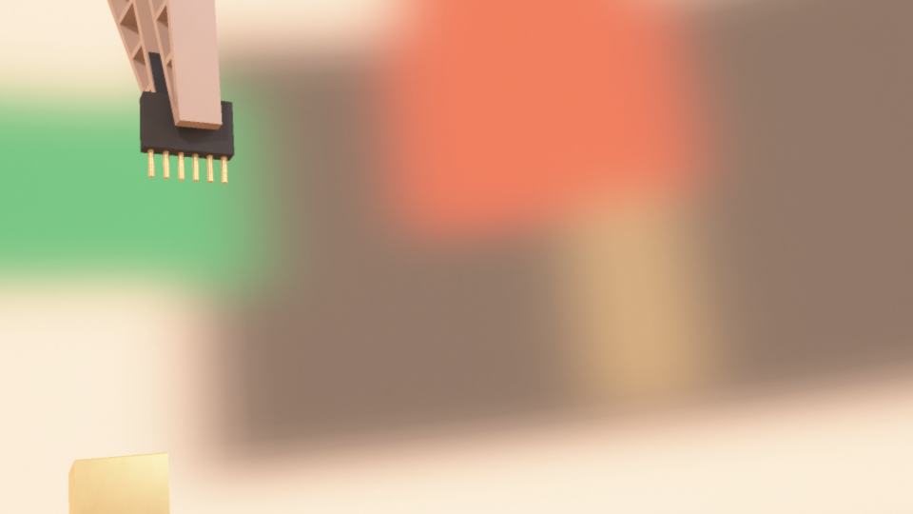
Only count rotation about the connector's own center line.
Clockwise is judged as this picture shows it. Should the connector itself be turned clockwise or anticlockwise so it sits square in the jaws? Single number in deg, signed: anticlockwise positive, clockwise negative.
-9
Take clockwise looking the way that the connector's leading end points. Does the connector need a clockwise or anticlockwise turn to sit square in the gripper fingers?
anticlockwise
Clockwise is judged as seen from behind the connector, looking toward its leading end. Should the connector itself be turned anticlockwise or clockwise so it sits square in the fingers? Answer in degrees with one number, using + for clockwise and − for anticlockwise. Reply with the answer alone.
-9
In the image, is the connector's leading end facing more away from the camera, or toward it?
toward
